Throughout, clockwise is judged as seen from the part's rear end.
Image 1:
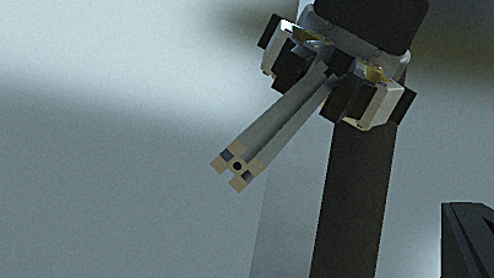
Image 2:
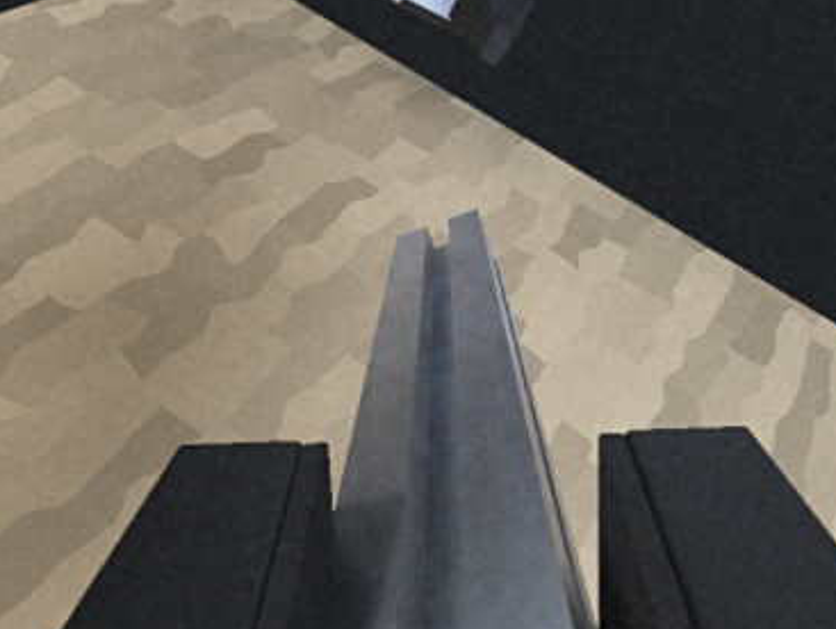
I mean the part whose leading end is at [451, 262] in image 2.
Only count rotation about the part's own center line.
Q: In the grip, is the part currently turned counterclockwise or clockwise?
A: Counterclockwise
